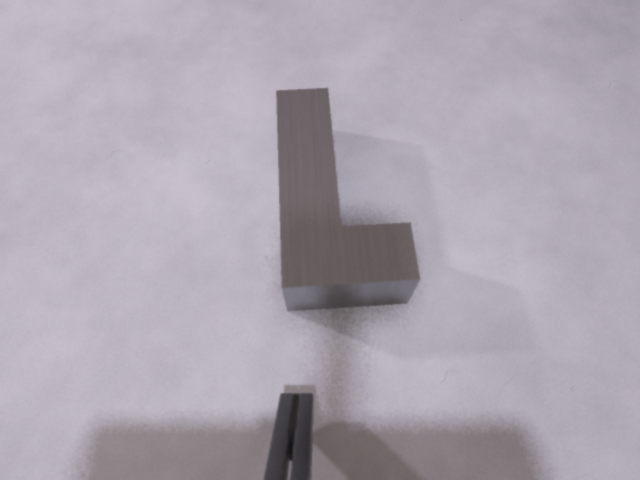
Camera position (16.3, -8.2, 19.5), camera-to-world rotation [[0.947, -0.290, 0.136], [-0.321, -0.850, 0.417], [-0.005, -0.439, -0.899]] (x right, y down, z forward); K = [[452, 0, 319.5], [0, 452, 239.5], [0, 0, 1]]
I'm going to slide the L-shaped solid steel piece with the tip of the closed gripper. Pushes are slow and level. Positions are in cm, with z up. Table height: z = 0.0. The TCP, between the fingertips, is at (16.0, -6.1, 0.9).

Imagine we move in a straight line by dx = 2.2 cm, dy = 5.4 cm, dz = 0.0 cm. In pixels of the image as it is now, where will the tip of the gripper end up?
(307, 268)

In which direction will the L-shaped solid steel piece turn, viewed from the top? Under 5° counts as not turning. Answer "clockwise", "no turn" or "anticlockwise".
no turn

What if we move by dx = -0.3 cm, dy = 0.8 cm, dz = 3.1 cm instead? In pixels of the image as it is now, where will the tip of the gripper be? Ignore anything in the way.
(275, 376)

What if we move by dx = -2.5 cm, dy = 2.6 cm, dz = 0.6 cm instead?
(215, 361)
